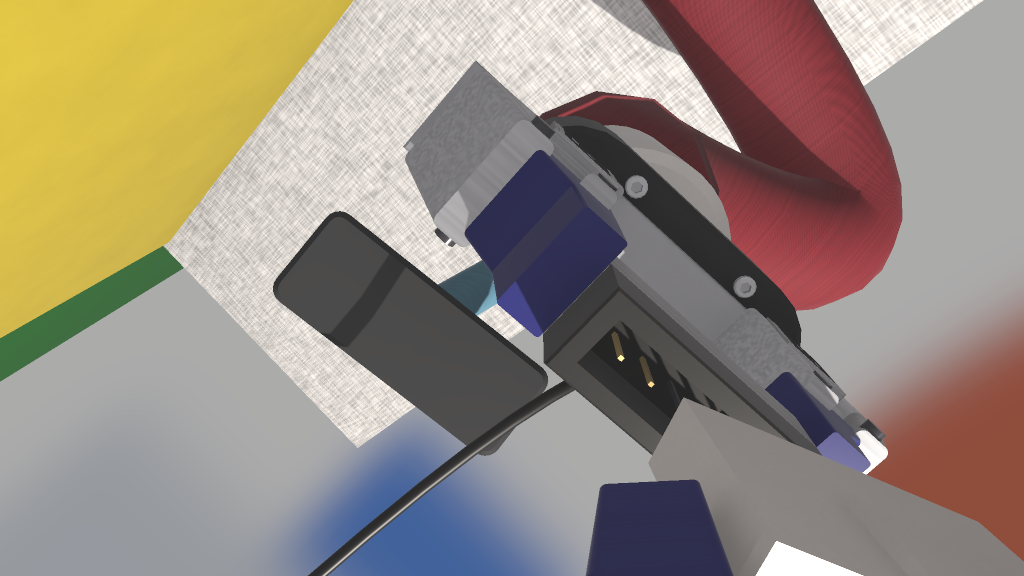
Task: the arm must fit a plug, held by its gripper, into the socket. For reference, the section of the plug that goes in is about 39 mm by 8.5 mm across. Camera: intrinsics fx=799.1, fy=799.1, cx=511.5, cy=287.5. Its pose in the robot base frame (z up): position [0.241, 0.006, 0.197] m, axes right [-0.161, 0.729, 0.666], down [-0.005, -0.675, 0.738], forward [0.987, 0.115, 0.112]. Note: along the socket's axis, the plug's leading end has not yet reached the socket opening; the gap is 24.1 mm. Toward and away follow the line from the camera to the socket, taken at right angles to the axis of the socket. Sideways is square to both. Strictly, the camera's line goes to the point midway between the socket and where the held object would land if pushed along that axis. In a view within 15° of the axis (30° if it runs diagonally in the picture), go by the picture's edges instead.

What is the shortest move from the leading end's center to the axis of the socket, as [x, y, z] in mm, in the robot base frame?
[2.8, -8.7, -2.7]
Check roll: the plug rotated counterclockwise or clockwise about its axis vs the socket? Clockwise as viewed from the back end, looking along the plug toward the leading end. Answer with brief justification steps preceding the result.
Across its leading end, its midline runs from (797, 522) to (834, 460)
Matched to the socket, that would run from (789, 517) to (843, 465)
So it's rolled about 17° counterclockwise
So: Counterclockwise
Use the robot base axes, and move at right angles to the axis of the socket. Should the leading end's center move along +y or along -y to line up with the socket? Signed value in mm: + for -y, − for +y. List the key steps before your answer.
Move right ≈ -9.5 mm, along [-0.30, 0.93, 0.23]
Move to the far side ≈ -0.5 mm, along [0.15, -0.19, 0.97]
y: -9.5 × 0.93 + -0.5 × -0.19 = -8.7 mm
So: 8.7
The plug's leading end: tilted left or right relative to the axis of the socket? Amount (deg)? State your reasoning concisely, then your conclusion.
Leading end at (815, 491)
10 mm back along its center line: (857, 541)
If it were straight, that would be at (848, 543)
The difference has a component of 8.7 px right
At about 10.11 px/mm, that's 8.7 / 10.11 = 0.9 mm
Its back end leans asin(0.9 / 10) = 5° that way, so its leading end points left
So: 5° left
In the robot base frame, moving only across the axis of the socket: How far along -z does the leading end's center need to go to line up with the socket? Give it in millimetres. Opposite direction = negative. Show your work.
Move right ≈ -9.5 mm, along [-0.30, 0.93, 0.23]
Move to the far side ≈ -0.5 mm, along [0.15, -0.19, 0.97]
z: -9.5 × 0.23 + -0.5 × 0.97 = -2.7 mm
So: 2.7
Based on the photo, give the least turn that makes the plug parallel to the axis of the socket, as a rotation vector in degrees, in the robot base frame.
[1, -2, 5]
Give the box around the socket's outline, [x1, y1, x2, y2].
[577, 319, 812, 527]
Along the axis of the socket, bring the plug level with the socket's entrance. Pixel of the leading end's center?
(759, 402)
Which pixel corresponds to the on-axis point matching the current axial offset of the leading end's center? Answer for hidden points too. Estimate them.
(737, 522)
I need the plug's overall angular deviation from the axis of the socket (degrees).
5
